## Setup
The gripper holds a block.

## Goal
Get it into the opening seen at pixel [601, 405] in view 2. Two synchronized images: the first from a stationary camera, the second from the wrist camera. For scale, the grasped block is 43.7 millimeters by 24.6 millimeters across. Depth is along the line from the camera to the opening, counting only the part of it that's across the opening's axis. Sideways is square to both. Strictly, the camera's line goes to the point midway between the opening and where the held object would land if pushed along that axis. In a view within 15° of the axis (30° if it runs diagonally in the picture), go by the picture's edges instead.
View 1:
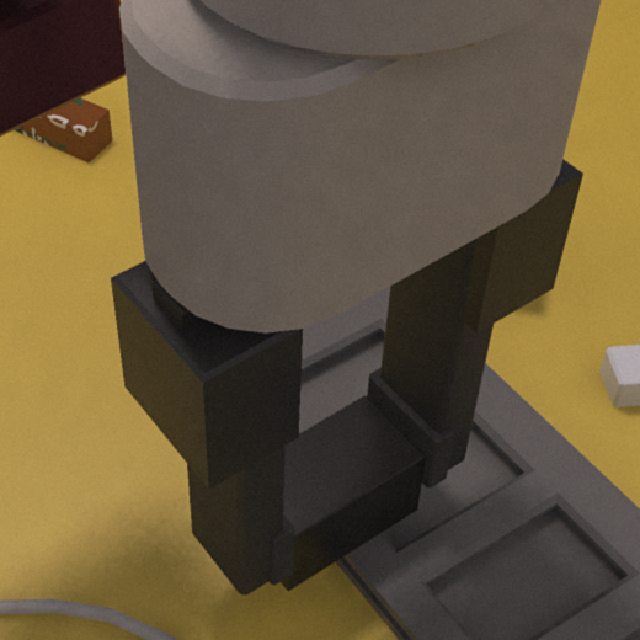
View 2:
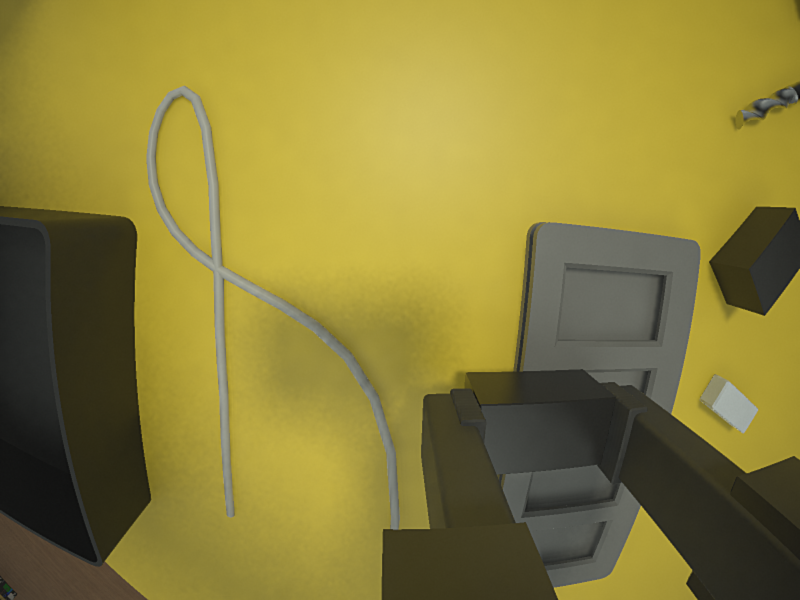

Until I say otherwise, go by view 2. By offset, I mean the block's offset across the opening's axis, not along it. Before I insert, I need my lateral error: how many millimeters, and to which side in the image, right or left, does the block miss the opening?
21.0 mm, left
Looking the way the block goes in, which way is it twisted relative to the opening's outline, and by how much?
Counterclockwise, 2°
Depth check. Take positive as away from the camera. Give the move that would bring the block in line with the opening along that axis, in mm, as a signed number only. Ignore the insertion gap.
+27.2
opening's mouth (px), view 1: (431, 473)
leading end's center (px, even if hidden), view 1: (325, 518)
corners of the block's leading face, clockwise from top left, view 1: (236, 526), (359, 451), (415, 510), (288, 590)
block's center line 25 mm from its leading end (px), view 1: (328, 466)
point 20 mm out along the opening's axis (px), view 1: (439, 430)
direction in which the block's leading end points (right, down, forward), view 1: [0.10, 0.67, 0.74]
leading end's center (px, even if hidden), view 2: (522, 402)
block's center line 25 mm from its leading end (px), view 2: (545, 436)
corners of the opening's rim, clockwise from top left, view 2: (554, 374), (653, 372), (639, 430), (543, 438)
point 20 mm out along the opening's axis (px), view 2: (626, 428)
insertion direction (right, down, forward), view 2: [-0.02, -0.19, 0.98]
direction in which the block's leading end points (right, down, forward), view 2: [-0.01, -0.19, 0.98]
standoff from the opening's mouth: 1.8 mm
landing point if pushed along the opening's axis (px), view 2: (521, 400)
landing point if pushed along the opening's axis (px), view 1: (325, 521)
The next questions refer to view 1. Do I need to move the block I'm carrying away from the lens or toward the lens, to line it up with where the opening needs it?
I need to move it away from the lens.
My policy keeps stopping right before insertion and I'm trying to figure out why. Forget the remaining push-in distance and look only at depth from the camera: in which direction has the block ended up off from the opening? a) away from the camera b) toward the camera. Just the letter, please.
b
